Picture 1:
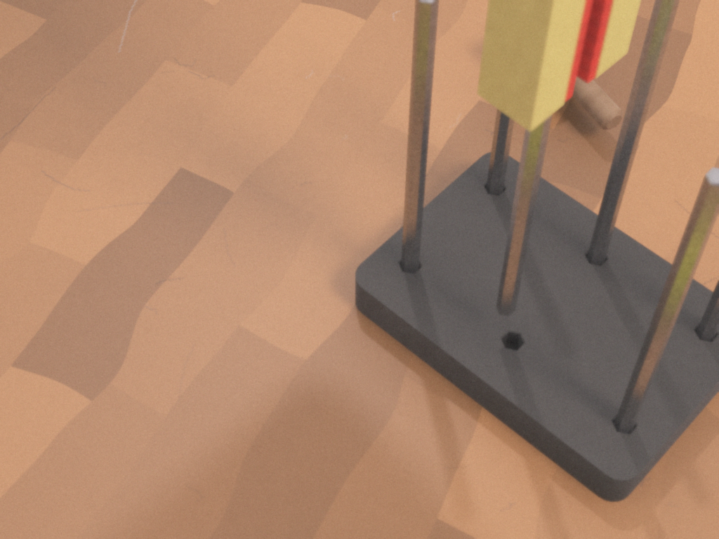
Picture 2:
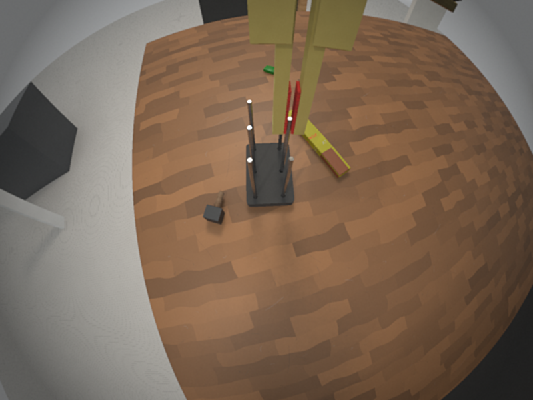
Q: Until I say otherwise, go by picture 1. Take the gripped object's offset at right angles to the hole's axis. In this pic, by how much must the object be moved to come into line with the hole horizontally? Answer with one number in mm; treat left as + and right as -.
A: -2 mm

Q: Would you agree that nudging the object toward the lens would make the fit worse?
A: No

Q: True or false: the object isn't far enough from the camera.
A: False
